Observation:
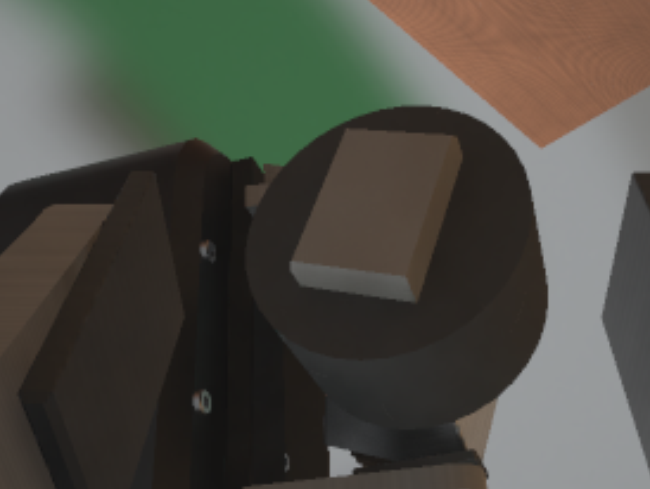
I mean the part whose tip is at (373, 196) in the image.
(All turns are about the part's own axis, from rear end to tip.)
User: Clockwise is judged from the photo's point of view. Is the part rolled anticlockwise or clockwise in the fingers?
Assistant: Clockwise
